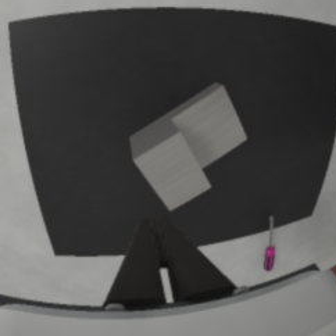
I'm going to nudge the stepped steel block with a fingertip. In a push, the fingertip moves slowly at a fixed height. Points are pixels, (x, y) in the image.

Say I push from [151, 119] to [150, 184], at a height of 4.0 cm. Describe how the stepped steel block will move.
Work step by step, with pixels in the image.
In the image, it goes mostly down.
The center of mass is at [182, 149]. Projected to the push's height, it's at [190, 162].
The push's line passes left of the center of mass.
Pushing down, left of the center of mass, turns it counterclockwise.
Answer: It slides, and turns counterclockwise by about 30° (seen from above).
